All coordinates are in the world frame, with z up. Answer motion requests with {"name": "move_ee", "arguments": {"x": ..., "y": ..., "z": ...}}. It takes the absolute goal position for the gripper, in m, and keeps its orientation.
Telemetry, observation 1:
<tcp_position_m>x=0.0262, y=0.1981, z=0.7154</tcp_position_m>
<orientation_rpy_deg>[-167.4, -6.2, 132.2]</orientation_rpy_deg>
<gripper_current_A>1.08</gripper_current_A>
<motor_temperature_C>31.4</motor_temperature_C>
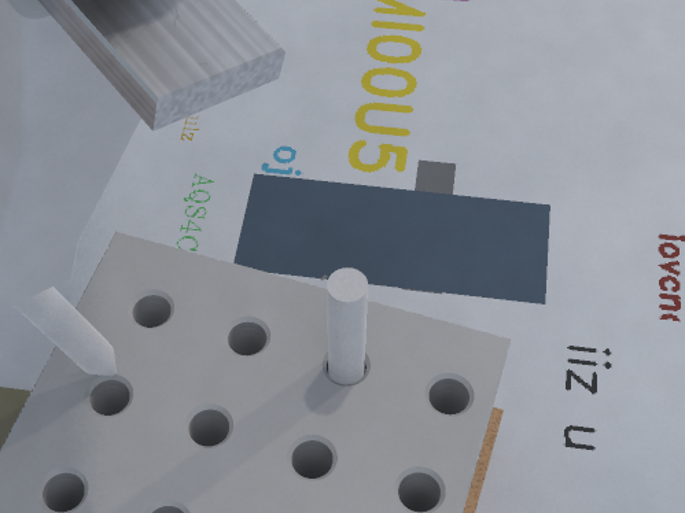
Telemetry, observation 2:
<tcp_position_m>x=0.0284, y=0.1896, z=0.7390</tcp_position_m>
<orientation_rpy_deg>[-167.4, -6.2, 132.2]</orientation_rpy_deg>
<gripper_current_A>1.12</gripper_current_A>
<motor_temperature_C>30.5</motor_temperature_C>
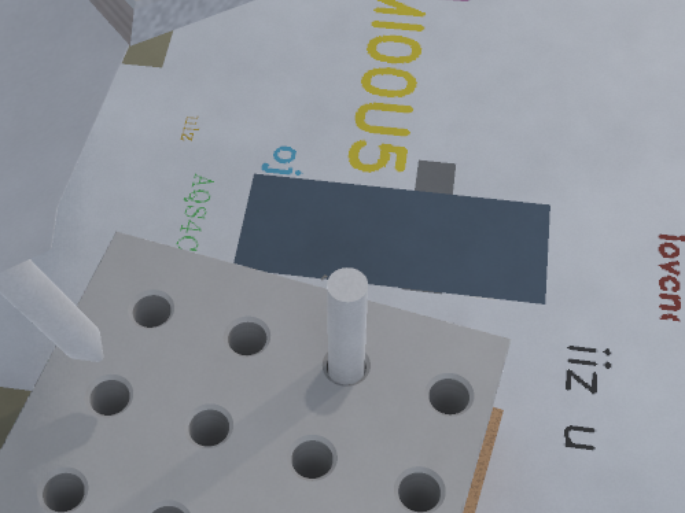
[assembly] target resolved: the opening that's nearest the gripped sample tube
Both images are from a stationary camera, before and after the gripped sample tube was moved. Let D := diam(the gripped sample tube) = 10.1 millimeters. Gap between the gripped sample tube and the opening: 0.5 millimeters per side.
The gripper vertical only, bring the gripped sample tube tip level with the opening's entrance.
{"name": "move_ee", "arguments": {"x": 0.0284, "y": 0.1896, "z": 0.7149}}
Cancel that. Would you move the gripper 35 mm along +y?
{"name": "move_ee", "arguments": {"x": 0.0284, "y": 0.2246, "z": 0.7390}}
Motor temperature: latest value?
30.5 C
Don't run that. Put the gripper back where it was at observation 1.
{"name": "move_ee", "arguments": {"x": 0.0262, "y": 0.1981, "z": 0.7154}}
